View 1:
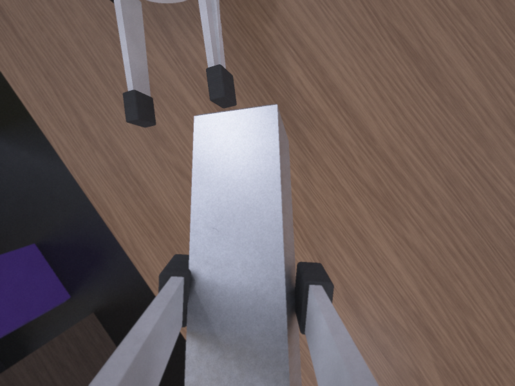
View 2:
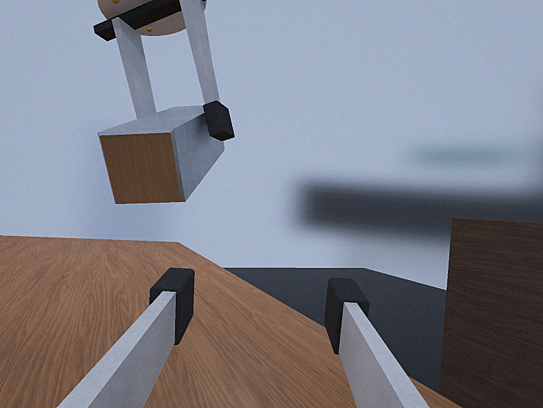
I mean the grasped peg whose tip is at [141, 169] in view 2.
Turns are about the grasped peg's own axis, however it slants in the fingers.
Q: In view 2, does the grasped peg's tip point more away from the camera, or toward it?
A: toward

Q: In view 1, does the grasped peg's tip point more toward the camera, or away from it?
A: away

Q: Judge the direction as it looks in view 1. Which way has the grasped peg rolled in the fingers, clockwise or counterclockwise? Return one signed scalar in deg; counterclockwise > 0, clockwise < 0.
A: 14.8

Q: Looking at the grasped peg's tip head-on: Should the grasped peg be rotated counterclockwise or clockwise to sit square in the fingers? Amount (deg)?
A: counterclockwise, 14.8°

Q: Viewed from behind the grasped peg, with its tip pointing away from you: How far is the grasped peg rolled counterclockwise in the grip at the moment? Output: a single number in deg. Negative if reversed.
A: 14.8
